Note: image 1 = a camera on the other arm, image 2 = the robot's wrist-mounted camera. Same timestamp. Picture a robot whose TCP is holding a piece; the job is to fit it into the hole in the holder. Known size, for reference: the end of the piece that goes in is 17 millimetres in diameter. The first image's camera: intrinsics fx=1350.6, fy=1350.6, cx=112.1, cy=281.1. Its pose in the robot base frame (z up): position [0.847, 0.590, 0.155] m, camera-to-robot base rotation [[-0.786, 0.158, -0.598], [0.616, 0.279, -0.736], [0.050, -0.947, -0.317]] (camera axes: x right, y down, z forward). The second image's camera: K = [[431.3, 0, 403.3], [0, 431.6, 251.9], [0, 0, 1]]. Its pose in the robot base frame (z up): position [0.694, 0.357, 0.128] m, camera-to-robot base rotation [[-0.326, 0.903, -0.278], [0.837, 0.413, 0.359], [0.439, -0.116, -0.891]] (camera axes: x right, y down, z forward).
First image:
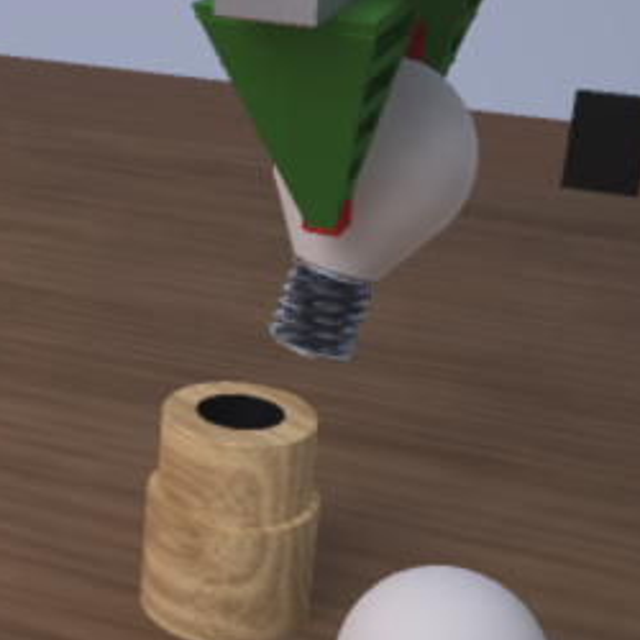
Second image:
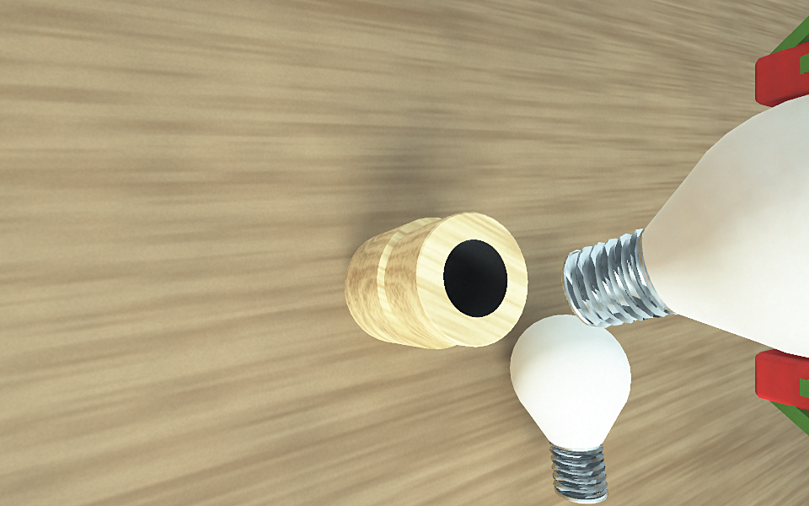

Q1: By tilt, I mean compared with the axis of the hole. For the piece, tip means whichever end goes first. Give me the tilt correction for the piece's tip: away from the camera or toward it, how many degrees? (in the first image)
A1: Away from the camera, 7°
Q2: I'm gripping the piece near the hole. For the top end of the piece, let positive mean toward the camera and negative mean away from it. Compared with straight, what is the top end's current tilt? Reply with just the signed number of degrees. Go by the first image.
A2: -7
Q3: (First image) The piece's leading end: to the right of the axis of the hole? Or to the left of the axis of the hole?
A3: Right
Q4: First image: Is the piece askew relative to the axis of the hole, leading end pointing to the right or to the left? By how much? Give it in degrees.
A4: 13 degrees left
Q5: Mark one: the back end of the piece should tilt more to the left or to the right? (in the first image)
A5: left
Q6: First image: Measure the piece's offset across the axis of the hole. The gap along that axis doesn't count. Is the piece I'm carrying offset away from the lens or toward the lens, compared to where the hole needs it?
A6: It's offset toward the lens.
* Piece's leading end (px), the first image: (308, 347)
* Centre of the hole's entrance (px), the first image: (240, 411)
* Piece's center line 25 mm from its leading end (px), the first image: (350, 225)
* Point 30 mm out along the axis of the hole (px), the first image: (252, 272)
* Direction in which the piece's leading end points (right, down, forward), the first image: [-0.28, 0.93, 0.22]
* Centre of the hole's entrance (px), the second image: (476, 278)
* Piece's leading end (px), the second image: (585, 289)
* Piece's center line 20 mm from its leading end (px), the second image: (686, 263)
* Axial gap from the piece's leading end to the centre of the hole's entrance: 18.5 mm
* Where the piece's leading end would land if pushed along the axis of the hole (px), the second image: (524, 292)
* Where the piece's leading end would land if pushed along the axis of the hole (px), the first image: (299, 434)
